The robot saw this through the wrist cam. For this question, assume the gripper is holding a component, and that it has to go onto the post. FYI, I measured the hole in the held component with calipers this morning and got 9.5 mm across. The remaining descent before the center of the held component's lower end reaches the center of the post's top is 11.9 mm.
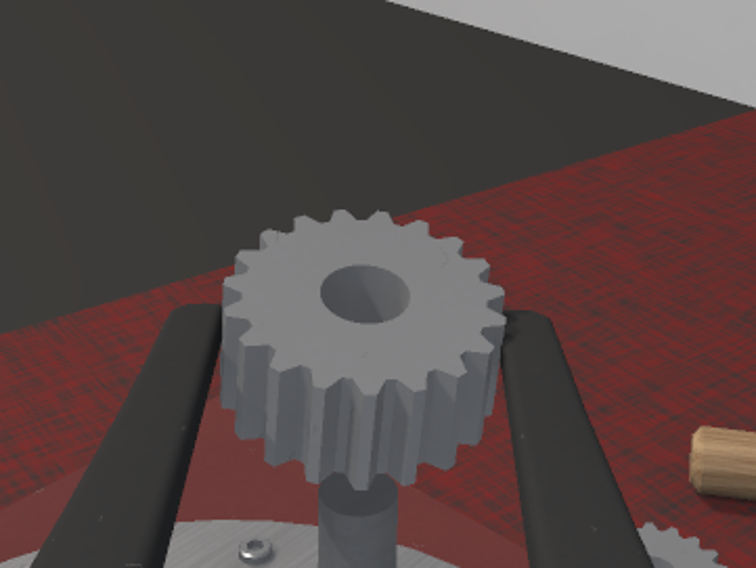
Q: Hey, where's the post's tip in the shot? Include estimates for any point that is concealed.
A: [358, 491]

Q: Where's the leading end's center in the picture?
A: [357, 383]

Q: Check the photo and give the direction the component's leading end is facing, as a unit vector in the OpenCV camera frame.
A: [-0.08, 0.91, 0.40]

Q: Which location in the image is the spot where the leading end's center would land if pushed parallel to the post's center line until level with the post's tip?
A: [355, 481]

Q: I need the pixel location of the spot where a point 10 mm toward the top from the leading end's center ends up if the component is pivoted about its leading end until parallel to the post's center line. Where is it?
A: [358, 297]

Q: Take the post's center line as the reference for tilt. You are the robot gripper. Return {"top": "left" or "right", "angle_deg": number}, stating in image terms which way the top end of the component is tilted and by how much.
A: {"top": "right", "angle_deg": 3}

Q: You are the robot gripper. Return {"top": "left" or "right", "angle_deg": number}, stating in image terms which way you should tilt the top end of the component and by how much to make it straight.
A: {"top": "left", "angle_deg": 3}

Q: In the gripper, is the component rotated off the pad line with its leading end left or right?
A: Left

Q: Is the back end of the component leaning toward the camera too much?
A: Yes

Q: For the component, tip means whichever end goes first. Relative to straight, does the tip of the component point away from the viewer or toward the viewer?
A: away

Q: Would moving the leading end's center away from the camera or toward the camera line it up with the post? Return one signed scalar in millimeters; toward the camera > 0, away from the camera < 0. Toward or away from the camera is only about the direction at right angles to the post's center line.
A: 1.8

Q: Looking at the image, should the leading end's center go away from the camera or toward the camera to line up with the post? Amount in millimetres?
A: Toward, 1.8 mm
